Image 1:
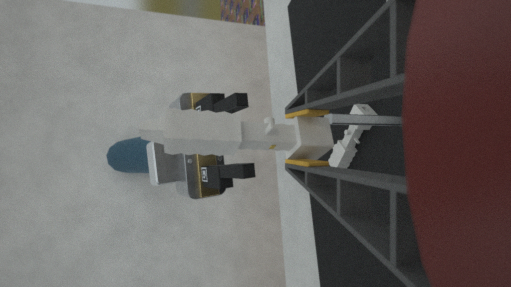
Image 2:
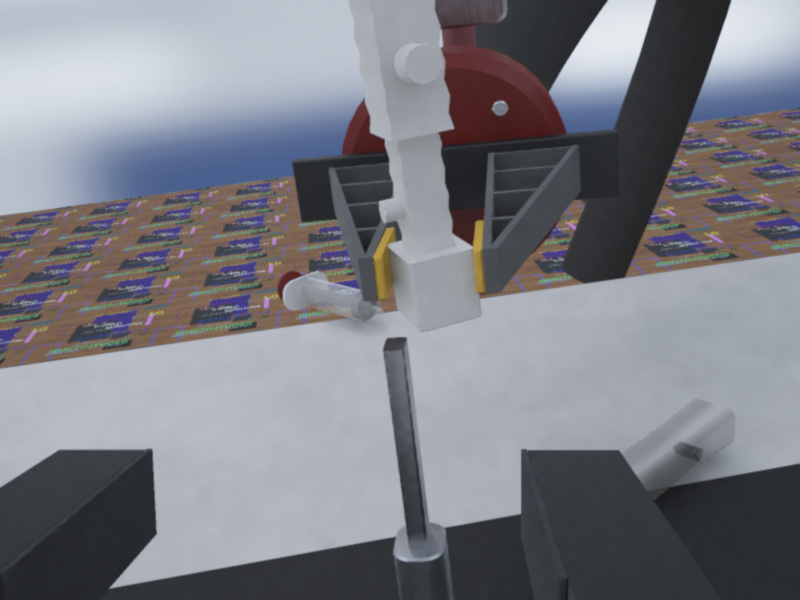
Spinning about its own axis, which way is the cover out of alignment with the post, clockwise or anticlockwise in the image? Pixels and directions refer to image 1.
It's out anticlockwise.
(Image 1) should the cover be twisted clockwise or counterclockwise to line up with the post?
clockwise
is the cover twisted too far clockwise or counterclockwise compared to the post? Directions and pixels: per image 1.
counterclockwise
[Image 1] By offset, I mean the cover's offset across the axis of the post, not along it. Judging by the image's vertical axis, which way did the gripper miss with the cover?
Down
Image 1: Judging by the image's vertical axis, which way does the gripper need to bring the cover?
Up
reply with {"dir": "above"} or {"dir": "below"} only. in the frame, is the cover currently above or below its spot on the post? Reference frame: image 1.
{"dir": "below"}
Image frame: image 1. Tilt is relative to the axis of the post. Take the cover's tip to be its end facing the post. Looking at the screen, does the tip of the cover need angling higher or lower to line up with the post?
Higher
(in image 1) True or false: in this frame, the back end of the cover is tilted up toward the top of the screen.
True
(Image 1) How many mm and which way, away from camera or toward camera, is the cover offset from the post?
4.6 mm toward the camera.
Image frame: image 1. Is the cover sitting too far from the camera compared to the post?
No
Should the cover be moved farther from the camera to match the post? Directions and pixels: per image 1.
Yes
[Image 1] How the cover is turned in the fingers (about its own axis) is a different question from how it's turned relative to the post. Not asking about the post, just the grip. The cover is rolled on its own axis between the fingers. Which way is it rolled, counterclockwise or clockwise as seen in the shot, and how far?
Counterclockwise, 24°
